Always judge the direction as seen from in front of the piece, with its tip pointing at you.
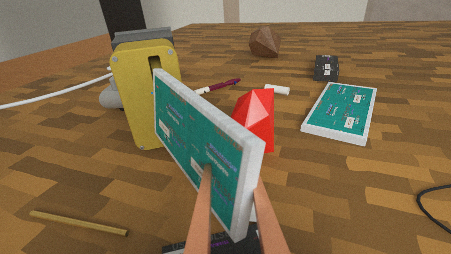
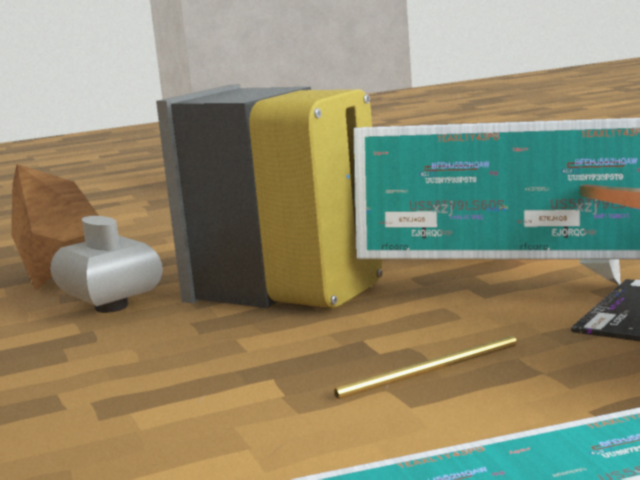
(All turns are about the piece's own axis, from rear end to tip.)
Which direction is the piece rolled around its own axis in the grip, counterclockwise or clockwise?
Counterclockwise
